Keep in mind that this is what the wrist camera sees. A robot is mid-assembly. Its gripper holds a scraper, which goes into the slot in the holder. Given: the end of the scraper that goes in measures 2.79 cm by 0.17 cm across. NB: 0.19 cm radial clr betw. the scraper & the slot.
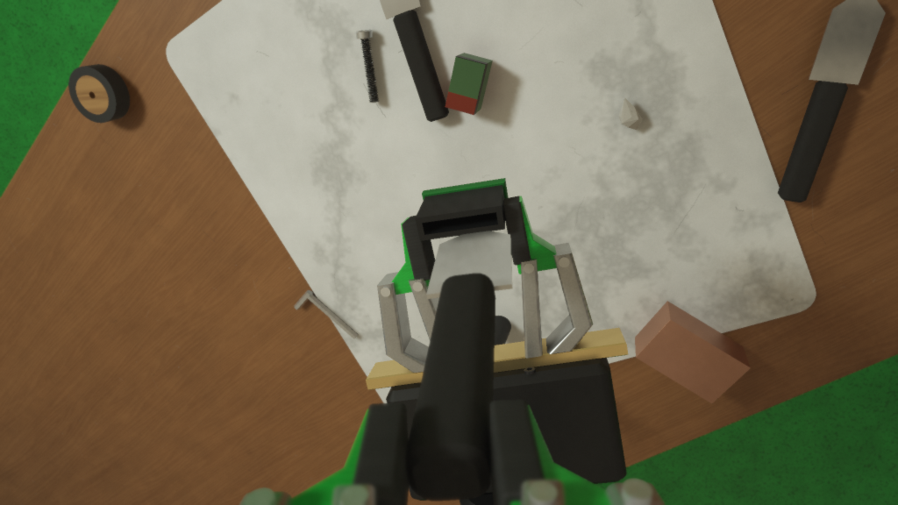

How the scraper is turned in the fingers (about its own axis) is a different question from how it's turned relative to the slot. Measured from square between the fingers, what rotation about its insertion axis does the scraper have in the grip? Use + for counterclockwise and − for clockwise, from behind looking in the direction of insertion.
9°
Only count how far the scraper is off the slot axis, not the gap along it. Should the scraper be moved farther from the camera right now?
Yes
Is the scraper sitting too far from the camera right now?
No
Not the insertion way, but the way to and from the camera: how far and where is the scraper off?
1.5 mm too close to the camera
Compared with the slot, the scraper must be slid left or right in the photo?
Left
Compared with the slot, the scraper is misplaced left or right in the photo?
Right
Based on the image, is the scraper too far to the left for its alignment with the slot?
No
